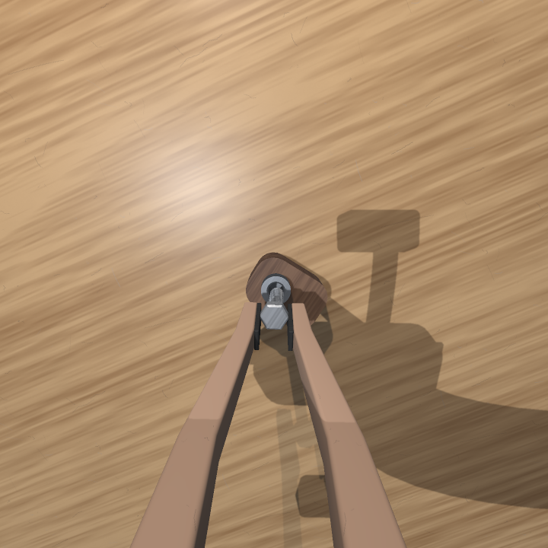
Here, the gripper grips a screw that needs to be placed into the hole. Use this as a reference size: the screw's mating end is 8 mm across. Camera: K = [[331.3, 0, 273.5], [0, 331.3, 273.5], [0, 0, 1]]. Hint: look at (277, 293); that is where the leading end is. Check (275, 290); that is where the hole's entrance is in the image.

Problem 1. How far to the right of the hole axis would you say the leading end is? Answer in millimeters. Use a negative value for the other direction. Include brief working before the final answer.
Leading end at (277, 293), hole at (275, 290)
Gap along the axis ≈ 6.1 mm
Pushed straight in, it lands at (276, 291)
Its miss has a component of 1.0 px right
Scale that way ≈ 1.65 px/mm
Offset = 1.0 / 1.65 = 0.6 mm
Final answer: 0.6

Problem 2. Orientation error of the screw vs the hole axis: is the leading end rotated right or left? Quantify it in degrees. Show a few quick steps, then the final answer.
Leading end at (277, 293)
30 mm back along its center line: (274, 312)
If it were straight, that would be at (278, 308)
The difference has a component of 3.3 px left
At about 2.0 px/mm, that's 3.3 / 2.0 = 1.6 mm
Its back end leans asin(1.6 / 30) = 3° that way, so its leading end points right
Final answer: Right, 3°

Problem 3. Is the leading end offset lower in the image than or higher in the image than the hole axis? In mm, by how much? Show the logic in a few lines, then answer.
Leading end at (277, 293), hole at (275, 290)
Gap along the axis ≈ 6.1 mm
Pushed straight in, it lands at (276, 291)
Its miss has a component of 0.4 px toward the bottom of the picture
Scale that way ≈ 1.6 px/mm
Offset = 0.4 / 1.6 = 0.2 mm
Final answer: Lower, 0.2 mm

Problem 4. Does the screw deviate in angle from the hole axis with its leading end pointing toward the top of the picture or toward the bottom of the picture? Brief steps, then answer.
Leading end at (277, 293)
30 mm back along its center line: (274, 312)
If it were straight, that would be at (278, 308)
The difference has a component of 3.3 px toward the bottom of the picture
At about 1.92 px/mm, that's 3.3 / 1.92 = 1.7 mm
Its back end leans asin(1.7 / 30) = 3° that way, so its leading end points toward the top of the picture
Final answer: Up
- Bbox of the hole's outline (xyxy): [268, 283, 283, 298]
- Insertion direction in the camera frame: [-0.01, -0.19, 0.98]
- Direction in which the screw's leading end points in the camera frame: [0.05, -0.25, 0.97]
